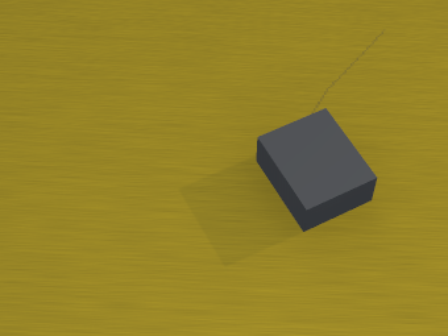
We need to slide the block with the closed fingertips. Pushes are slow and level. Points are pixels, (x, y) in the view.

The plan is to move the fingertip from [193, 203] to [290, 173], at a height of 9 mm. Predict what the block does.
It slides along with almost no turn.

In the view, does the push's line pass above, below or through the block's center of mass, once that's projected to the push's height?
Through it

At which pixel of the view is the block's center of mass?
[314, 168]

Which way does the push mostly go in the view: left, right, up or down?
right
